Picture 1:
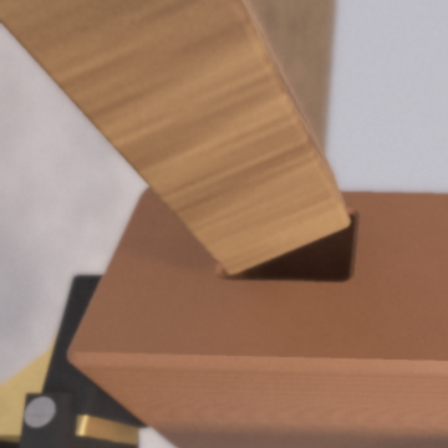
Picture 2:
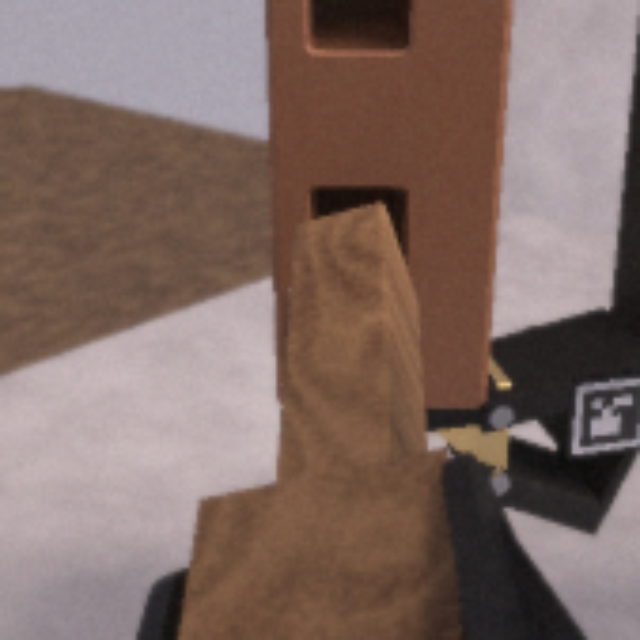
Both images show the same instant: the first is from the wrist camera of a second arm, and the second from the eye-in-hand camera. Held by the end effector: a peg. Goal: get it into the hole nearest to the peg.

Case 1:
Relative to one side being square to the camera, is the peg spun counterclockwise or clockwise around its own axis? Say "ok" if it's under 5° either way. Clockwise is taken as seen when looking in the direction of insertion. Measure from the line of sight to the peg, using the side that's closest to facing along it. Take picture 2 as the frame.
Counterclockwise
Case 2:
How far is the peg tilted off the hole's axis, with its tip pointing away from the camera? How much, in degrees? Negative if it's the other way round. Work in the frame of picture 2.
-16
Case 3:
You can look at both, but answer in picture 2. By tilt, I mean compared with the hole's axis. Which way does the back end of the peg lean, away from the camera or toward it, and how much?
Away from the camera, 16 degrees.
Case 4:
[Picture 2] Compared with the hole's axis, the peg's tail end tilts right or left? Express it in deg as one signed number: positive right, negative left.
-1
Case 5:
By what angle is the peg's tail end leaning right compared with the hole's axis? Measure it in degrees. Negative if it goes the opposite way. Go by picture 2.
-1
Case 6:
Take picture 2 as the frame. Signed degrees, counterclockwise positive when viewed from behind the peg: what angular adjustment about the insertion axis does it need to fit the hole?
-18
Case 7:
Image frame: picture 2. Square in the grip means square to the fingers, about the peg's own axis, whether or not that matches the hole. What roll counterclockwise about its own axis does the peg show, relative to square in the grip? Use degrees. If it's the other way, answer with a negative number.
-7
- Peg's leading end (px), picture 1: [286, 224]
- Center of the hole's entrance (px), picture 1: [290, 241]
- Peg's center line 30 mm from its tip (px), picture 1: [166, 42]
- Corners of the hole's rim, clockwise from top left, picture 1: [237, 208], [355, 210], [348, 279], [218, 276]
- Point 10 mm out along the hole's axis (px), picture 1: [278, 197]
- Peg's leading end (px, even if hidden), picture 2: [357, 260]
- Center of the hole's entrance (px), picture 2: [357, 251]
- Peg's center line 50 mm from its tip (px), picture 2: [358, 498]
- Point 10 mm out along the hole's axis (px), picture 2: [358, 273]
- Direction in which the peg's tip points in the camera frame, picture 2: [0.01, -0.66, 0.75]
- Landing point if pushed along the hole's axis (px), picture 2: [357, 251]
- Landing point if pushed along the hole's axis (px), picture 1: [290, 241]
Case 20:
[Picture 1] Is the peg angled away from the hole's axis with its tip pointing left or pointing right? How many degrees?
Right, 15°
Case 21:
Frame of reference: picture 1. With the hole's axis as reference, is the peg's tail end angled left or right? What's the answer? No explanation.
Left
